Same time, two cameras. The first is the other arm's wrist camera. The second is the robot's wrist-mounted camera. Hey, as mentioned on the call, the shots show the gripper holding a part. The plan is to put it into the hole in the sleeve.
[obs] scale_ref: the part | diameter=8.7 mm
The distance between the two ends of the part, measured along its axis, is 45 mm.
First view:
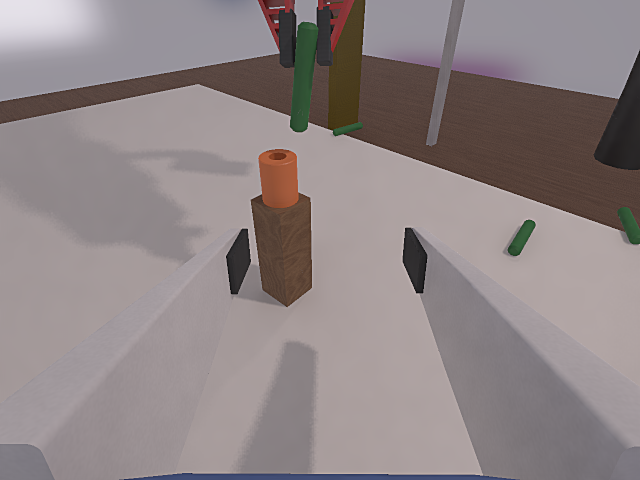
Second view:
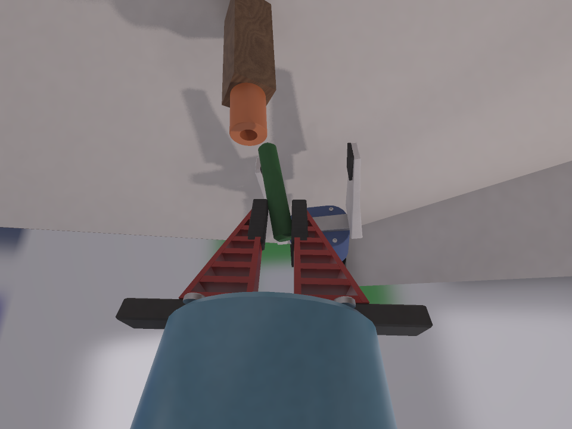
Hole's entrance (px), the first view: (277, 156)
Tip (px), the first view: (298, 130)
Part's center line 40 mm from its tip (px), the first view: (307, 37)
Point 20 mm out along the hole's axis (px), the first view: (274, 115)
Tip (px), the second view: (266, 146)
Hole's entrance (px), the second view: (248, 135)
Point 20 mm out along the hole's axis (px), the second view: (249, 170)
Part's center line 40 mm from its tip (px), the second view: (282, 227)
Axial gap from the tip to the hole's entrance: 11.5 mm
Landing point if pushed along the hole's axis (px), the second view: (265, 125)
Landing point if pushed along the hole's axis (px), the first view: (299, 152)
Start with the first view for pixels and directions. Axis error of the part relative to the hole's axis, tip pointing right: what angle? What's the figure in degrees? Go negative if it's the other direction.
-7
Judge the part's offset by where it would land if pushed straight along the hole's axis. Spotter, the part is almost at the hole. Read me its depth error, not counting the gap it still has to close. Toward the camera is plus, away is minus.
-3.4 mm
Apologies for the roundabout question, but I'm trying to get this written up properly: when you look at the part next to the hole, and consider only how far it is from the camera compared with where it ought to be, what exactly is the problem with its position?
It's too far from the camera
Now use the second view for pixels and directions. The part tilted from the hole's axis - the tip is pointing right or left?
Left
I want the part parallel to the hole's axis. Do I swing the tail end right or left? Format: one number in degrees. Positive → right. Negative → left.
-7
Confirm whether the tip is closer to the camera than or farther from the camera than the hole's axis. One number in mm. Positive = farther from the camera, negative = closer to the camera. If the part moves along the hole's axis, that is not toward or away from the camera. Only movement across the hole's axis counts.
-7.4
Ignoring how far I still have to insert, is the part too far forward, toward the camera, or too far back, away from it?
It's too far forward.
